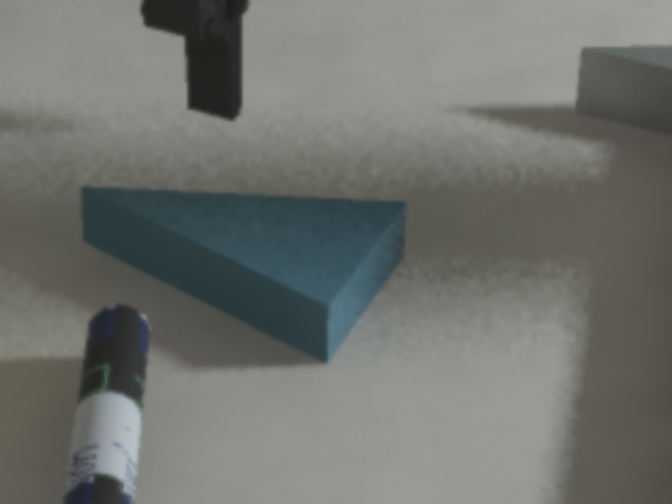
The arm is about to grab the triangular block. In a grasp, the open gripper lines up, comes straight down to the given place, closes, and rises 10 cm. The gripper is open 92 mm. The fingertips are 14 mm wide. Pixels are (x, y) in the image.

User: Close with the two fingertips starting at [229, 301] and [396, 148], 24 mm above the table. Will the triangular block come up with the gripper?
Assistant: No
